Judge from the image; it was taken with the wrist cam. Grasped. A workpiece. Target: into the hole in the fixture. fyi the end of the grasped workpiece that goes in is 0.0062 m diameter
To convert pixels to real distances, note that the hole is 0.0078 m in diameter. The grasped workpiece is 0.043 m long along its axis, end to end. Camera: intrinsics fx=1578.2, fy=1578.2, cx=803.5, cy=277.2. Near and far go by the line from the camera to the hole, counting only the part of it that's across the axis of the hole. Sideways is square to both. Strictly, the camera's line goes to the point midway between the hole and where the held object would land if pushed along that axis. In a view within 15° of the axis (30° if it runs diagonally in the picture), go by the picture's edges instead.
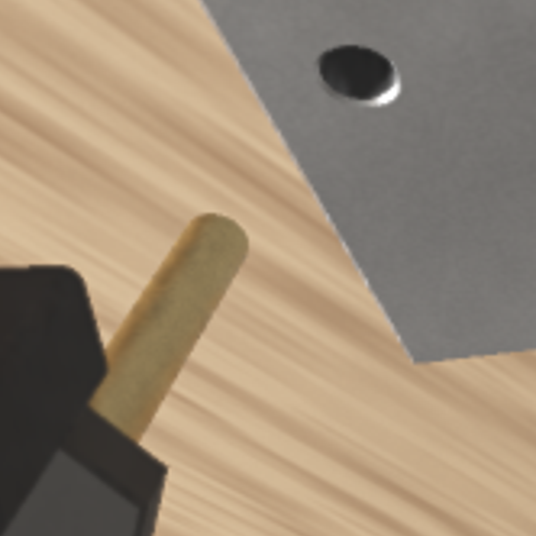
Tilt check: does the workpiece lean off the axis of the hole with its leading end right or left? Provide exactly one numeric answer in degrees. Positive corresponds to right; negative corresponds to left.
+8
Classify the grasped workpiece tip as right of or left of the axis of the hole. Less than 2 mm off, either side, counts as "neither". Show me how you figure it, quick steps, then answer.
Leading end at [216, 241], hole at [357, 76]
Gap along the axis ≈ 21.1 mm
Pushed straight in, it lands at [257, 88]
Its miss has a component of 94.9 px left
Scale that way ≈ 10.12 px/mm
Offset = 94.9 / 10.12 = 9.4 mm
Answer: Left
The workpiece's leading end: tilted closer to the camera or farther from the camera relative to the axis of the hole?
Farther
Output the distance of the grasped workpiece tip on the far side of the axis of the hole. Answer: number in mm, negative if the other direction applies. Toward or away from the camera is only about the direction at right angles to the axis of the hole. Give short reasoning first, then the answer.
Leading end at [216, 241], hole at [357, 76]
Gap along the axis ≈ 21.1 mm
Pushed straight in, it lands at [257, 88]
Its miss has a component of 35.6 px farther from the camera
Scale that way ≈ 6.71 px/mm
Offset = 35.6 / 6.71 = 5.3 mm
Answer: +5.3
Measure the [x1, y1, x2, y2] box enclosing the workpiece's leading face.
[183, 213, 249, 269]
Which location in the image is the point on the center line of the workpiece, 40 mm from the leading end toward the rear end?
[54, 501]
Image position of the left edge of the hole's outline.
[319, 66]
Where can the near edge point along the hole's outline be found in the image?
[364, 50]
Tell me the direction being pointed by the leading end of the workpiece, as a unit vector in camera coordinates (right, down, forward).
[-0.02, -0.50, 0.86]
